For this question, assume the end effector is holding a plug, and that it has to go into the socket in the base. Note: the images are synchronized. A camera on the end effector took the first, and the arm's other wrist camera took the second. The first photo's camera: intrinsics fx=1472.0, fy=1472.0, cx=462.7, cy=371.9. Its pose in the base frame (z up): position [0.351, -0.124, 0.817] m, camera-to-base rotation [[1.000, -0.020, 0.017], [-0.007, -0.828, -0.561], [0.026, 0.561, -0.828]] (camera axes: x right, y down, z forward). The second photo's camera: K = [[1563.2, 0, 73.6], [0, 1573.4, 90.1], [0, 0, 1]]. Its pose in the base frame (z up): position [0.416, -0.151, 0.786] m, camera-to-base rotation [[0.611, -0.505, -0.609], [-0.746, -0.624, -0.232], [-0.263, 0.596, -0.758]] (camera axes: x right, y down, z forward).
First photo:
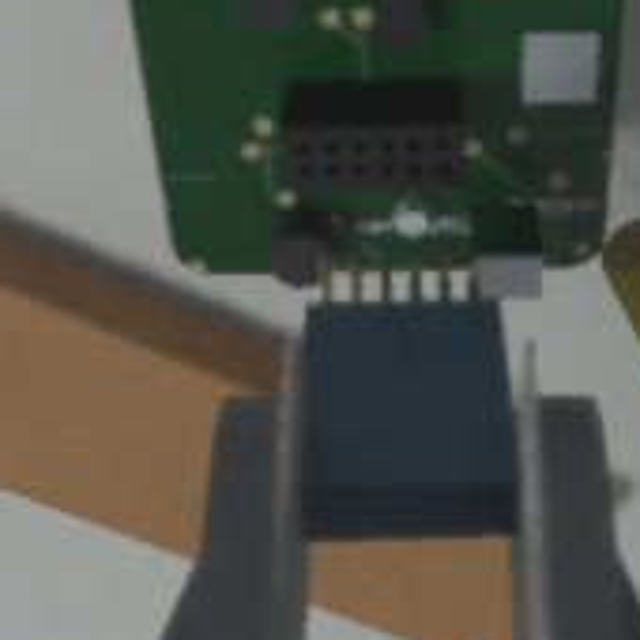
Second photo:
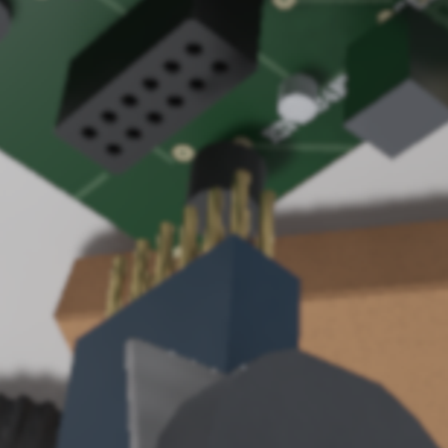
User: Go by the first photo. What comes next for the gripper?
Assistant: Tilt the plug's tail end 2 deg to the left, pivoting on its tip. Move the plug 3 mm to the left and 3 mm nearer to the camera. Then slide it straight in.
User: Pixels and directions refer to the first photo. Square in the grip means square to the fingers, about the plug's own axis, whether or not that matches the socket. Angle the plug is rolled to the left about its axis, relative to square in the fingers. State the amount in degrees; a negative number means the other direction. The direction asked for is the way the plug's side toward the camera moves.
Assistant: 0
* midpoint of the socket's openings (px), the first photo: [374, 159]
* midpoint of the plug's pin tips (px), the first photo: [400, 271]
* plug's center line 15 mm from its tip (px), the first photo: [406, 387]
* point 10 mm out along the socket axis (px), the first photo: [372, 224]
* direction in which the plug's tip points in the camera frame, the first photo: [-0.06, -0.68, 0.73]
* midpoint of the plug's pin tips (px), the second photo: [192, 228]
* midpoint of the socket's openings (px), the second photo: [152, 101]
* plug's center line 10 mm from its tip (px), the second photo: [181, 337]
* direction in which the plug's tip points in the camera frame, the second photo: [0.13, -0.66, 0.74]
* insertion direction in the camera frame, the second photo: [0.15, -0.68, 0.71]
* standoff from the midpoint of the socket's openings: 12 mm
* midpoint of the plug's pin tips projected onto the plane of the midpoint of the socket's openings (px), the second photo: [206, 110]
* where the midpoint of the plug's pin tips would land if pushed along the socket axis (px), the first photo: [400, 190]
